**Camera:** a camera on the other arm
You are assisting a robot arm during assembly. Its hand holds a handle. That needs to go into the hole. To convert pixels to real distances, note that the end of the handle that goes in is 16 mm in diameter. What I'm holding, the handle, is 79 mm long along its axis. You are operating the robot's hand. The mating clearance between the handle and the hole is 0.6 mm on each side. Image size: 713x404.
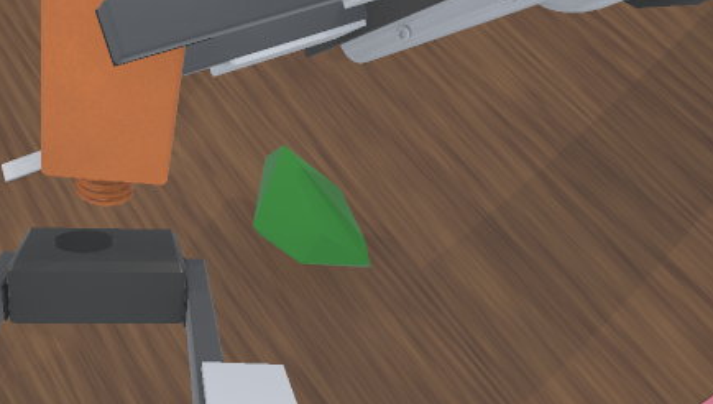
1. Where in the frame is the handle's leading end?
(104, 190)

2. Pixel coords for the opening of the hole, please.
(84, 240)

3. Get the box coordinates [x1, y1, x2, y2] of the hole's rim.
[52, 230, 115, 252]

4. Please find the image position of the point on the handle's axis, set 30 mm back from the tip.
(112, 84)

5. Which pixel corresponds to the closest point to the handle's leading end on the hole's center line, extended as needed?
(83, 190)

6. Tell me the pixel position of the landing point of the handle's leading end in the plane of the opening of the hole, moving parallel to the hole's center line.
(104, 240)

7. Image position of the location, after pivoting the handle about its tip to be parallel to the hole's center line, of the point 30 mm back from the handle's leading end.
(105, 74)

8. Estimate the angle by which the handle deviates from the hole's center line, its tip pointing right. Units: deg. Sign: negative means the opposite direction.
-3

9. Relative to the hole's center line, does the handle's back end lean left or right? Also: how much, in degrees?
Right, 3°

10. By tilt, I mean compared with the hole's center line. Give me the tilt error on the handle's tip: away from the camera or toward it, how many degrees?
Away from the camera, 18°

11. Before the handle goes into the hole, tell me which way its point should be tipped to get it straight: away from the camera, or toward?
Toward

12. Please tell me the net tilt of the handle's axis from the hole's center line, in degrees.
19°
